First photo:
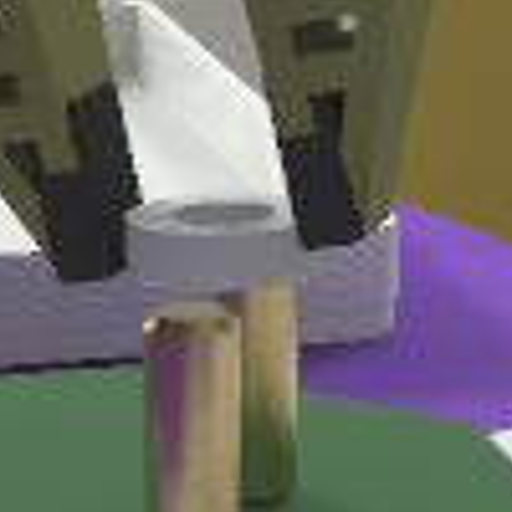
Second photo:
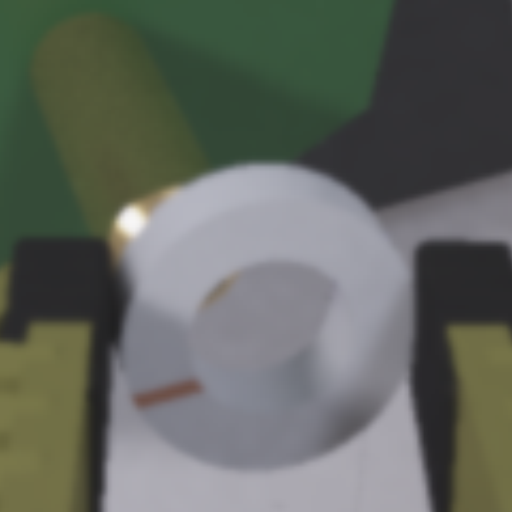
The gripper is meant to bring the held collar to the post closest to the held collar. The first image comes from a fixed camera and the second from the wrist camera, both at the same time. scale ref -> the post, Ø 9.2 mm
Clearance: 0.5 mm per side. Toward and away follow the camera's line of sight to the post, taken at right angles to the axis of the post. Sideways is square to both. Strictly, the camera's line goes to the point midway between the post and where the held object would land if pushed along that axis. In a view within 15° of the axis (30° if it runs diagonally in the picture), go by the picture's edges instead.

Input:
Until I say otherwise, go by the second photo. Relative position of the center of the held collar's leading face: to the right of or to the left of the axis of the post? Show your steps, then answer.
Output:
Leading end at (253, 297), post at (180, 262)
Gap along the axis ≈ 4.5 mm
Pushed straight on, it lands at (235, 262)
Its miss has a component of 48.9 px to the right
Scale that way ≈ 15.68 px/mm
Offset = 48.9 / 15.68 = 3.1 mm
Final answer: right

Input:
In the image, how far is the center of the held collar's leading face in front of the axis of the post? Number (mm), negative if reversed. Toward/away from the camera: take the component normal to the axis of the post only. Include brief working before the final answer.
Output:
The second photo: leading end at (253, 297), post at (180, 262)
The first photo: leading end at (225, 268), post at (191, 310)
Let g be the gap along the axis, d the offset away from the second photo's camera, and s the offset to the right in the second photo
s ≈ 3.1 mm
In the second photo it looks 3.8 mm out along the axis: 0.51 g + 0.86 d - 0.02 s = 3.8
In the first photo it looks 3.9 mm out along the axis: 0.96 g - 0.28 d + 0.01 s = 3.9
Solving: g = 4.6 mm, d = 1.8 mm
Final answer: -1.8
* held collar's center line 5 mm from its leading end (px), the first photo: (223, 215)
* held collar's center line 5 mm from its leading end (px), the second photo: (270, 335)
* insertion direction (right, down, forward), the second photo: [-0.23, -0.29, 0.93]
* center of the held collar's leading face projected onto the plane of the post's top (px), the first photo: (225, 315)

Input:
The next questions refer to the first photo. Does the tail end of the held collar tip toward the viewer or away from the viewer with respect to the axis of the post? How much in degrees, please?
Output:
2° away
